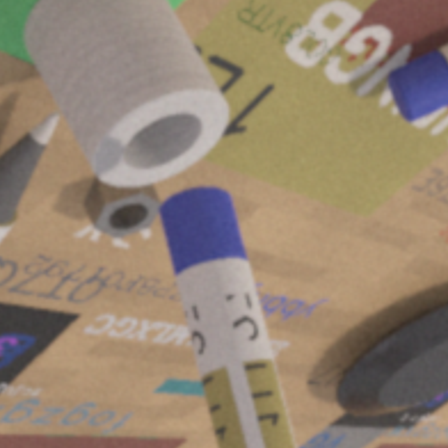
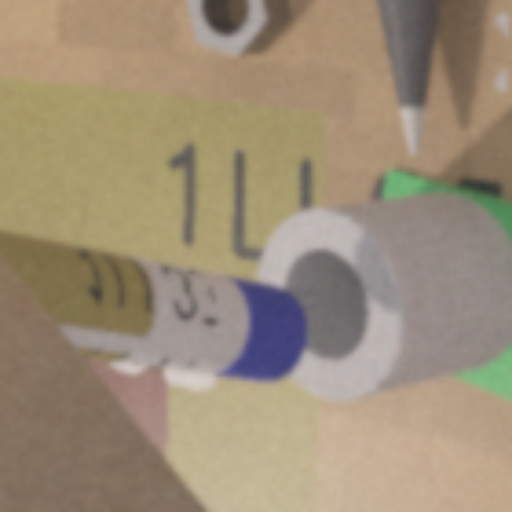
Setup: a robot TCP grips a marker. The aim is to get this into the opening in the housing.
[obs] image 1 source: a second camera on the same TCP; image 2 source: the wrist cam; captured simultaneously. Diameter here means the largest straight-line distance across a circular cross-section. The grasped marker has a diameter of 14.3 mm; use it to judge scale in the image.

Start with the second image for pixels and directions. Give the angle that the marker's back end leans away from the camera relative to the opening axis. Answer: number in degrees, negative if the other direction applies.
-9
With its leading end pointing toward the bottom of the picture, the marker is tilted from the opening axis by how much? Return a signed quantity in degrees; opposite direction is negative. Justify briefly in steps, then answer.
Leading end at (272, 334)
30 mm back along its center line: (138, 311)
If it were straight, that would be at (121, 364)
The difference has a component of 48.0 px toward the top of the picture
At about 7.45 px/mm, that's 48.0 / 7.45 = 6.4 mm
Its back end leans asin(6.4 / 30) = 12° that way, so its leading end points toward the bottom of the picture
Answer: 12
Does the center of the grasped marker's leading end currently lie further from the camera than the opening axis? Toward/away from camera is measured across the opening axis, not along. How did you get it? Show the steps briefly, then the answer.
The second image: leading end at (272, 334), opening at (324, 304)
The first image: leading end at (193, 199), opening at (163, 141)
Let g be the gap along the axis, d the offset away from the second image's camera, and s the offset downward in the second image
s ≈ 2.9 mm
In the second image it looks 8.5 mm out along the axis: 0.68 g + 0.74 d - 0.01 s = 8.5
In the first image it looks -0.3 mm across the axis (right is positive): 0.77 d + 0.64 s = -0.3
Solving: g = 15.6 mm, d = -2.8 mm
Answer: no
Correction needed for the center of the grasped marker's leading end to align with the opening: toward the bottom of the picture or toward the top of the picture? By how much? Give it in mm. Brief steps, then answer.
Leading end at (272, 334), opening at (324, 304)
Gap along the axis ≈ 15.6 mm
Pushed straight in, it lands at (342, 320)
Its miss has a component of 18.9 px toward the bottom of the picture
Scale that way ≈ 6.59 px/mm
Offset = 18.9 / 6.59 = 2.9 mm
Answer: 2.9 mm up
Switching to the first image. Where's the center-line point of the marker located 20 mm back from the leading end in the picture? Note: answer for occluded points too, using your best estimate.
(219, 297)
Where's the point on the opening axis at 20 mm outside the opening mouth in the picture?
(209, 224)
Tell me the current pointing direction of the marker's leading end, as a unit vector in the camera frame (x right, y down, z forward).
[-0.26, -0.96, 0.09]
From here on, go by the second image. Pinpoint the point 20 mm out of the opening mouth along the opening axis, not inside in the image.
(234, 321)
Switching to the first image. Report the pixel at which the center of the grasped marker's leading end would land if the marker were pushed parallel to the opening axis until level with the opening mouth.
(157, 133)
